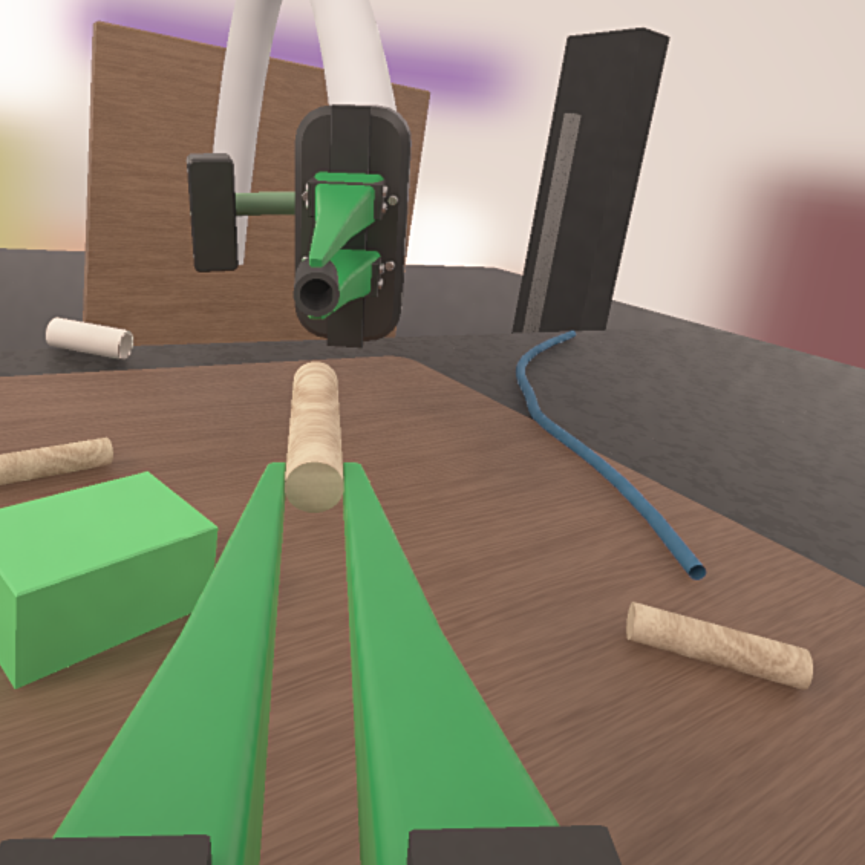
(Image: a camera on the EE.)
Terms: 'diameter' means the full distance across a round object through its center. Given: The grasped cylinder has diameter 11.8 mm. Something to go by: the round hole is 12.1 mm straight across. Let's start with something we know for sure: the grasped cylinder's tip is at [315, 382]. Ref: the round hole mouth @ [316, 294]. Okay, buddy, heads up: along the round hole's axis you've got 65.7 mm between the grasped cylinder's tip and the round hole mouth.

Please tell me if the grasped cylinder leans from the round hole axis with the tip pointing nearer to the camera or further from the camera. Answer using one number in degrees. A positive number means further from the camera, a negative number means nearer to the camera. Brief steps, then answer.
Tip at [315, 382]
50 mm back along its center line: [314, 485]
If it were straight, that would be at [314, 485]
The difference has a component of 0.0 px further from the camera
At about 4.32 px/mm, that's 0.0 / 4.32 = 0.0 mm
Its tail end leans asin(0.0 / 50) = 0° that way
So: 0

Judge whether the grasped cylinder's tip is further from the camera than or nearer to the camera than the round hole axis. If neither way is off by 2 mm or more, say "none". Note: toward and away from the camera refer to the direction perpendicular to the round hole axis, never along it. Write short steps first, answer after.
Tip at [315, 382], round hole at [316, 294]
Gap along the axis ≈ 65.7 mm
Pushed straight in, it lands at [316, 306]
Its miss has a component of 12.1 px further from the camera
Scale that way ≈ 2.65 px/mm
Offset = 12.1 / 2.65 = 4.6 mm
So: Further

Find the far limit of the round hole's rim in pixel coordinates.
[316, 310]

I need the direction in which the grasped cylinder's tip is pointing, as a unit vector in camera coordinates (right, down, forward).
[-0.04, -0.34, 0.94]

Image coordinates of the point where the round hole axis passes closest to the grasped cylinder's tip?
[315, 366]
